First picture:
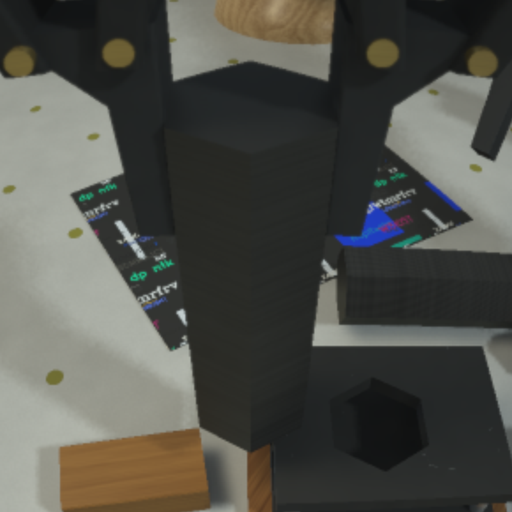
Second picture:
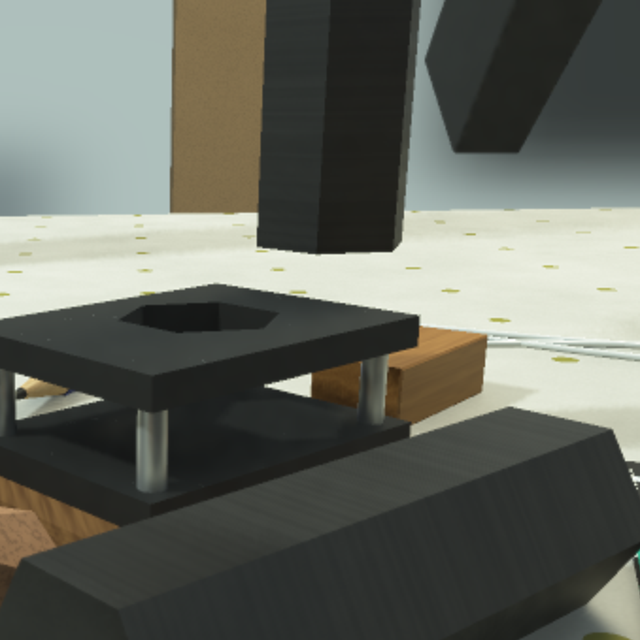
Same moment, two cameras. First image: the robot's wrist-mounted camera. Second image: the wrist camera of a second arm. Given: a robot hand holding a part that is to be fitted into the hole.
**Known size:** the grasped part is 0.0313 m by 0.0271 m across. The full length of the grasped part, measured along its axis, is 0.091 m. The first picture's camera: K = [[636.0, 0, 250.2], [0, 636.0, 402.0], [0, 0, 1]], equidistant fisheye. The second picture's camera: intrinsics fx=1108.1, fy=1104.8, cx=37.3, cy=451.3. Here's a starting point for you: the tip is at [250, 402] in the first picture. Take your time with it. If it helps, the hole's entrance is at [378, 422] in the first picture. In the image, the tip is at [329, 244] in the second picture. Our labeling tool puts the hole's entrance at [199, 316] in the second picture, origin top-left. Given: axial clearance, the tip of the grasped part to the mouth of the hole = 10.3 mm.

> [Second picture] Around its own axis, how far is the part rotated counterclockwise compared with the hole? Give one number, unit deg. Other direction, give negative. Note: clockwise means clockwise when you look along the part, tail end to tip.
-1

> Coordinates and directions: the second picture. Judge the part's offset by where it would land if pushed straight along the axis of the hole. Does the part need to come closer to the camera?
Yes.

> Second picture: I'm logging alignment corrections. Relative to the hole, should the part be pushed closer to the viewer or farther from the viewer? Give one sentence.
It should be pushed closer to the viewer.
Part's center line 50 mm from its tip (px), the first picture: [250, 272]
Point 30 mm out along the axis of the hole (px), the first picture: [398, 360]
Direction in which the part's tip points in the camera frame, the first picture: [0.00, 0.54, 0.84]
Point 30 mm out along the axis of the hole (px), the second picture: [203, 155]
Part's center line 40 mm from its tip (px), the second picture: [341, 40]
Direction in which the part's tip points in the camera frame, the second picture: [0.02, 0.95, 0.31]
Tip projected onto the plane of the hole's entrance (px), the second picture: [326, 293]
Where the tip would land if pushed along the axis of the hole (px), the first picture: [250, 422]
